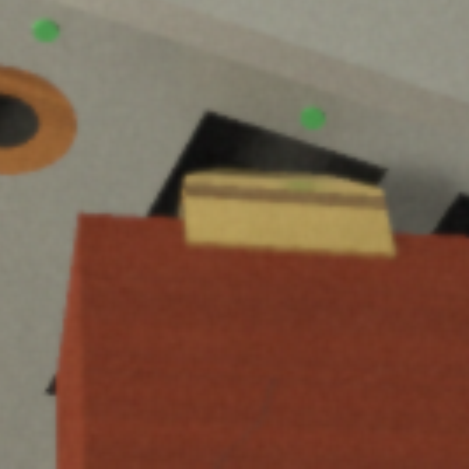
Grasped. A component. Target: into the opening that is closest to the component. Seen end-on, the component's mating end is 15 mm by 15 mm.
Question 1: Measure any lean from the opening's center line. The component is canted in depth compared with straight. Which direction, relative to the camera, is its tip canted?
Away from the camera
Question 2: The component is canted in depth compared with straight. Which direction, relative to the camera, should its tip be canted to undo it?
Toward the camera
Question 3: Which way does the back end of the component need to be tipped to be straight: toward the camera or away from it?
The back end needs to be tipped away from the camera.
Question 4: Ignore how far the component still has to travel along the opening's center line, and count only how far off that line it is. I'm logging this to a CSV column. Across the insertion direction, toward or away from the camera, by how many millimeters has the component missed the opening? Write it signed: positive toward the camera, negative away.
2.8
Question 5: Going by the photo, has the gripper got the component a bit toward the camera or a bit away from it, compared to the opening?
A bit toward the camera, 2.8 mm.
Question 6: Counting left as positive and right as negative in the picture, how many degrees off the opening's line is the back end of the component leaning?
-5.8°
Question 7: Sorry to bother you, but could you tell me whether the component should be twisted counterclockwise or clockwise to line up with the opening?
Clockwise
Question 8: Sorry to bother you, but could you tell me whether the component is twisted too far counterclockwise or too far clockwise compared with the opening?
Counterclockwise
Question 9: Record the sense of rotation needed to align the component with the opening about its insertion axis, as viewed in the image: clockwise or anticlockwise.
clockwise
